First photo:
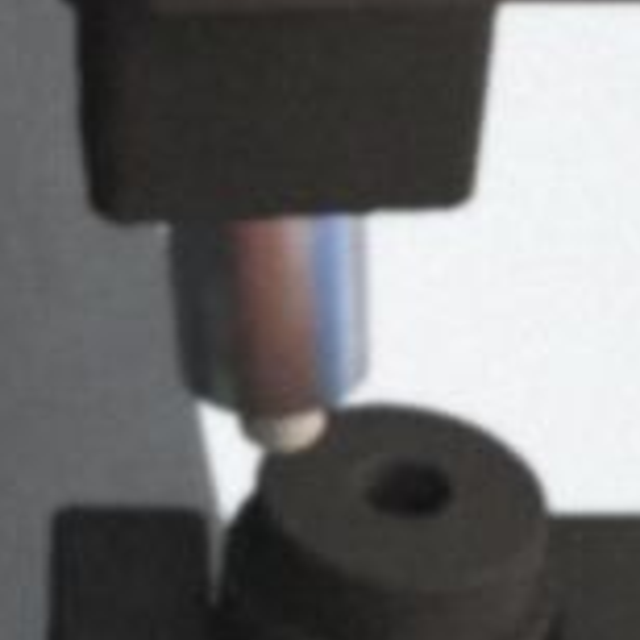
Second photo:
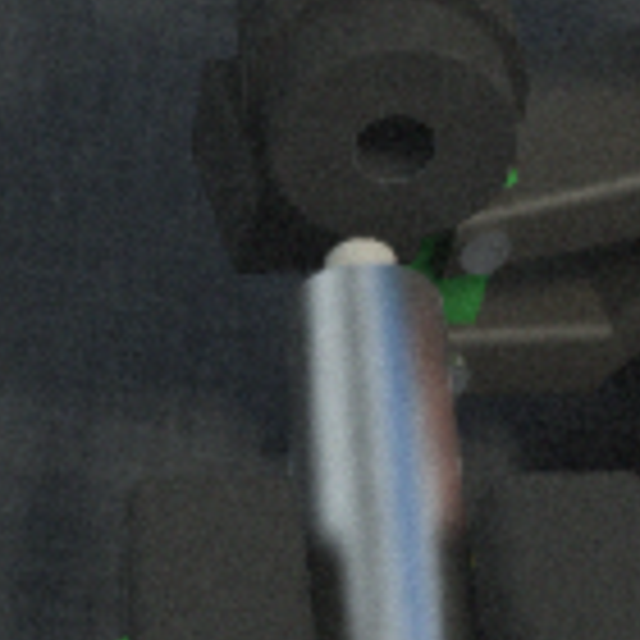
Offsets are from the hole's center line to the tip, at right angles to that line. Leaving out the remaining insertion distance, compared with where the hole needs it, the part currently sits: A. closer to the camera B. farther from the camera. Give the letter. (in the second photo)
B
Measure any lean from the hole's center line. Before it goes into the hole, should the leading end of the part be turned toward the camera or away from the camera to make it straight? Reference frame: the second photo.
away
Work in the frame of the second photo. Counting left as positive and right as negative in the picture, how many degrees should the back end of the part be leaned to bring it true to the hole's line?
-2°
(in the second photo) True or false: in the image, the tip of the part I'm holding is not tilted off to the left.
True
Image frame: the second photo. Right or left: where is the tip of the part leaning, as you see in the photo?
right
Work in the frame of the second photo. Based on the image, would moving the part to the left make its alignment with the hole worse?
Yes
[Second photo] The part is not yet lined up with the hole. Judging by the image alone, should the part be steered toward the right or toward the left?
Toward the right
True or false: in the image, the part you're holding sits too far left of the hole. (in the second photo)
True
